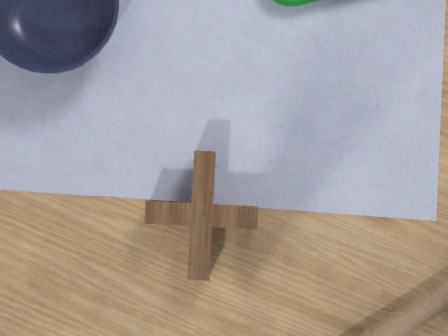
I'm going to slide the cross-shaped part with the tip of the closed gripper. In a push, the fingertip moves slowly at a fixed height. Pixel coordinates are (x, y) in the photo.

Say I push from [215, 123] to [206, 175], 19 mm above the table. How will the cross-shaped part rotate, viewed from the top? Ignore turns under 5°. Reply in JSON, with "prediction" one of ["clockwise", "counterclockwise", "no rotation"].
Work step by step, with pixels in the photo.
In the photo, it goes mostly down.
The center of mass is at [201, 215].
The push's line passes through the center of mass.
Pushing down, through the center of mass, slides it with almost no turn.
Answer: {"prediction": "no rotation"}
